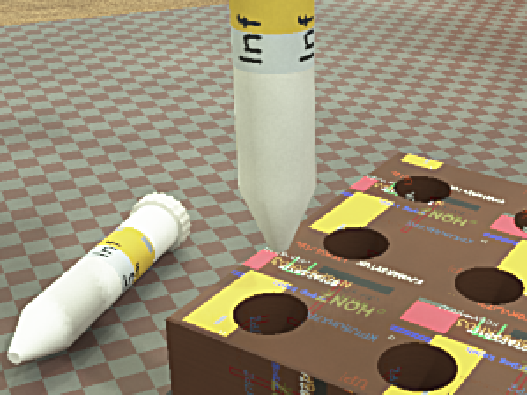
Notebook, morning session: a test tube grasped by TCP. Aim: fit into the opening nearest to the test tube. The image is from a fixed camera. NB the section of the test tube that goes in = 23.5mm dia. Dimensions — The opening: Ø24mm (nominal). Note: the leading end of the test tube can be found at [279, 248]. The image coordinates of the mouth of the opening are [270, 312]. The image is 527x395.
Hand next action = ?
Tilt the test tube's top 4° toward the viewer, pivoting on its tip. Move the test tube 3.2 mm to the left and 6.7 mm toward the viewer. Then slide it straight in.
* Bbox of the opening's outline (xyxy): [232, 292, 308, 334]
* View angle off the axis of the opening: 56°
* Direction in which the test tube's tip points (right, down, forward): [-0.03, 0.91, 0.41]
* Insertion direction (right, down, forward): [-0.05, 0.88, 0.47]
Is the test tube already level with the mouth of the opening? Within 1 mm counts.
No
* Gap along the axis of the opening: 19.7 mm
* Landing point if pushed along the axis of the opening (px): [280, 300]
